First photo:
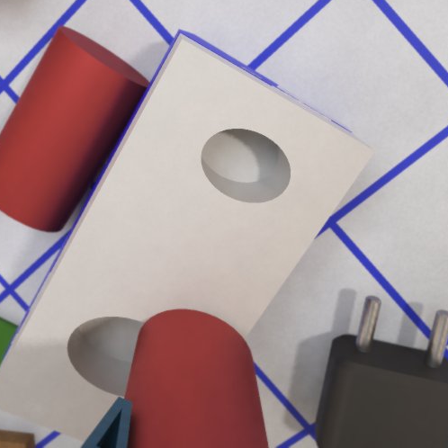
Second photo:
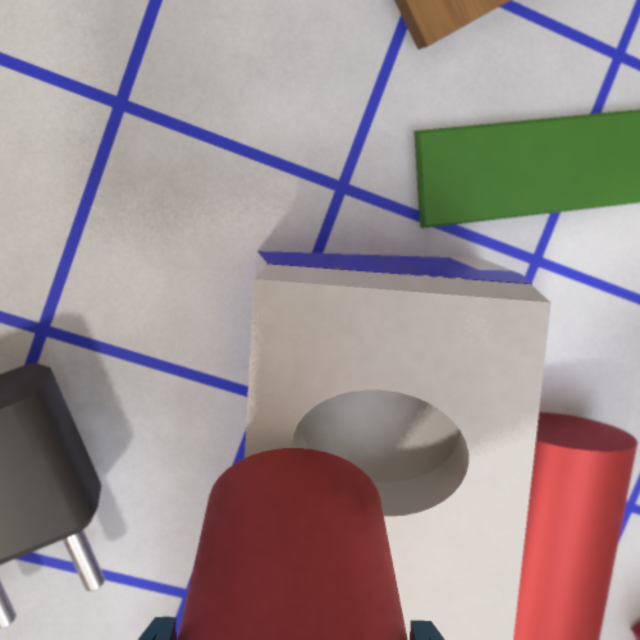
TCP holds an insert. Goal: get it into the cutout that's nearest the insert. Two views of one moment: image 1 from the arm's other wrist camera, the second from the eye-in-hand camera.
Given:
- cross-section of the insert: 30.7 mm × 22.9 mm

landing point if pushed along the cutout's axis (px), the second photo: [295, 502]
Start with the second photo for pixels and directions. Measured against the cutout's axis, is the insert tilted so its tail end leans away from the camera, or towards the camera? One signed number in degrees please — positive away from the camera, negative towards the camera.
4
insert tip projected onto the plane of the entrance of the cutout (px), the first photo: [195, 349]
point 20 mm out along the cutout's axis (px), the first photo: [119, 418]
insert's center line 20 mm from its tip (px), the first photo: [194, 404]
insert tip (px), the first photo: [195, 354]
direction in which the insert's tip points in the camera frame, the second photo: [0.01, -0.22, 0.98]
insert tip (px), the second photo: [294, 507]
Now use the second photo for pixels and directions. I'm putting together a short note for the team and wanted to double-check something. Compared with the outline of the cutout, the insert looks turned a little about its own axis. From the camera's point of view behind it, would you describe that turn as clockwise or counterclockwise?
Counterclockwise
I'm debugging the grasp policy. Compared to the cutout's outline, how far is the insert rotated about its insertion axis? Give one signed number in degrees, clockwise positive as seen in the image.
-3°
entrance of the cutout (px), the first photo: [126, 358]
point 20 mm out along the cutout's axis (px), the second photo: [379, 507]
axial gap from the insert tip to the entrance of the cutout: 2.0 mm
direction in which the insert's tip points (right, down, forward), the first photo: [0.01, -0.22, 0.98]
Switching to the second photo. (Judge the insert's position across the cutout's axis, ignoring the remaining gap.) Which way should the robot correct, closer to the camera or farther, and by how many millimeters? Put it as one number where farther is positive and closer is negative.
-11.3 mm
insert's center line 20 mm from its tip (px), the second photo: [293, 579]
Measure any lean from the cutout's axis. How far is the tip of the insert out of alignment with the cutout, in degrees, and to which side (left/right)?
6 degrees, left
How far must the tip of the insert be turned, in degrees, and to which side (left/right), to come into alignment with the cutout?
6 degrees, right
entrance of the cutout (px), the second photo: [379, 453]
